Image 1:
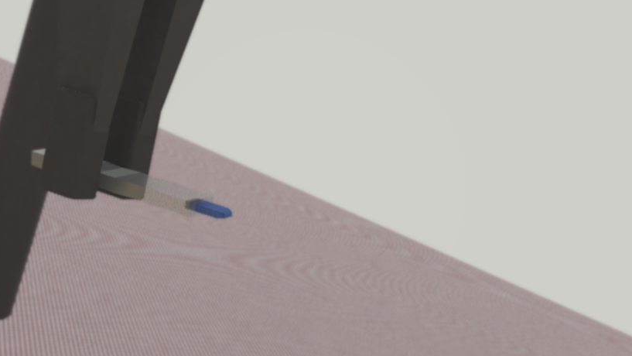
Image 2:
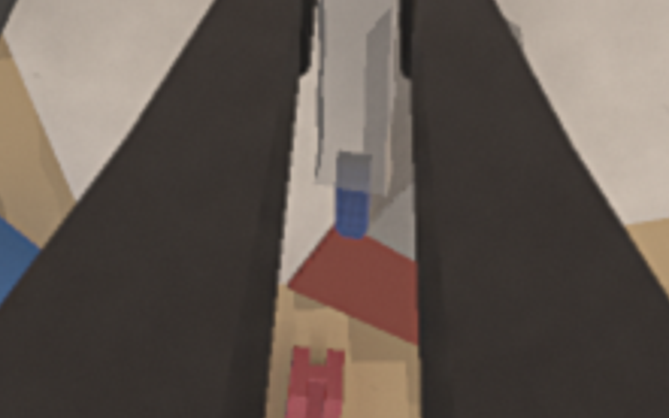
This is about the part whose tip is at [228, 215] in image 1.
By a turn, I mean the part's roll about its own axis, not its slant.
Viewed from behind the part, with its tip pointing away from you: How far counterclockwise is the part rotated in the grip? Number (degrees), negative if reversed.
-9.8

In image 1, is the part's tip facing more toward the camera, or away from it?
toward

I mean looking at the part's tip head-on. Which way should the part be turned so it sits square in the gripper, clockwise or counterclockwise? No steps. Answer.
clockwise
